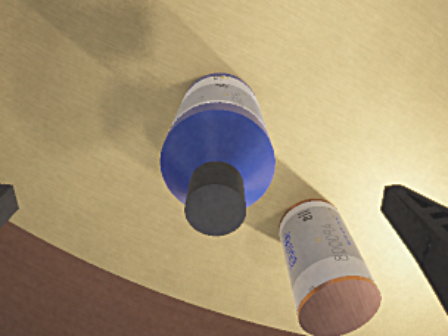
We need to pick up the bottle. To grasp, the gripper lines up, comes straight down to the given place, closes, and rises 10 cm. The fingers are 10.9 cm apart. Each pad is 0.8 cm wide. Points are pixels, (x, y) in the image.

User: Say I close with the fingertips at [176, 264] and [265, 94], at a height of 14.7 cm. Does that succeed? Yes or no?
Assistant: Yes
